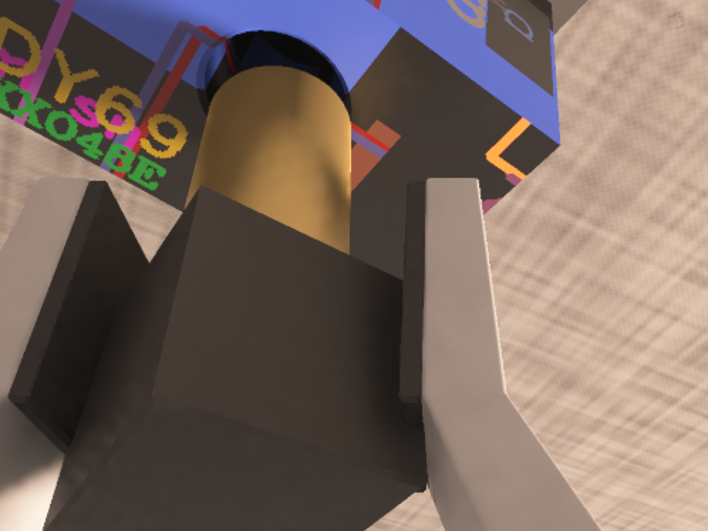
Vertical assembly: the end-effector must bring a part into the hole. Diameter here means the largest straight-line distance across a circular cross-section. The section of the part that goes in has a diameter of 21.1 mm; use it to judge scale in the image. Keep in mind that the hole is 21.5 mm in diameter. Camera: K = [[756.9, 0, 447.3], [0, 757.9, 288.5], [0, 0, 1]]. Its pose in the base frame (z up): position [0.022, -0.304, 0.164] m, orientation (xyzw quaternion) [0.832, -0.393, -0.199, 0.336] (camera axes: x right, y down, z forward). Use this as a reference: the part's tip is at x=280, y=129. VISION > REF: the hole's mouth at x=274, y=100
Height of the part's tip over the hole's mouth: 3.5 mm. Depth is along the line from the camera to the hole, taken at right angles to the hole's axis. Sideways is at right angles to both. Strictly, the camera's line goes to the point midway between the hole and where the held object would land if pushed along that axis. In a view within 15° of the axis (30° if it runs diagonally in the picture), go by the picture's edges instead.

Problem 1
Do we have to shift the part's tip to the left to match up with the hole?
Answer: Yes
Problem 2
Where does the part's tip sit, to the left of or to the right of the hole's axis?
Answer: Right
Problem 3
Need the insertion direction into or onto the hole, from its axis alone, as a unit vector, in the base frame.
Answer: [0.00, 0.00, -1.00]
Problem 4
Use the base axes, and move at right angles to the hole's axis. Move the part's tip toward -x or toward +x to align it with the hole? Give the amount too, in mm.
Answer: +x, 1.4 mm
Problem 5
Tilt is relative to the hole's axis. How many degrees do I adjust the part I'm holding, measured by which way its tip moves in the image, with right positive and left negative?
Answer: 7°
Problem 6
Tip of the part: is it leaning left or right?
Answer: Left.
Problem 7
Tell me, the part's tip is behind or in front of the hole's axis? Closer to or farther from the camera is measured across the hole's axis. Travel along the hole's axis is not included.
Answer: Behind
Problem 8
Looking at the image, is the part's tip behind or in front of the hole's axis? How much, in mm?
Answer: Behind, 1.9 mm
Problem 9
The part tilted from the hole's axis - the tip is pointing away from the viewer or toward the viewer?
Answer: Away
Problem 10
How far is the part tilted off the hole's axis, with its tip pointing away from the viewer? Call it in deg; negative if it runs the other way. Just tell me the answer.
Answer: 4
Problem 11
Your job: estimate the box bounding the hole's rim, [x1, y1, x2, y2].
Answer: [202, 33, 345, 158]
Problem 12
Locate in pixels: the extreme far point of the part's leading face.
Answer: x=260, y=180
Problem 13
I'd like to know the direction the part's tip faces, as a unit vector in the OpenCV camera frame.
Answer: [-0.08, -0.71, 0.69]
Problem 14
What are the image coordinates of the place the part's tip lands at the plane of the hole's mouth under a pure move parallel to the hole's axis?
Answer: x=285, y=116
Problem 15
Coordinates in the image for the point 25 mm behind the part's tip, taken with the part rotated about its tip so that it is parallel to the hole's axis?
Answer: x=237, y=241
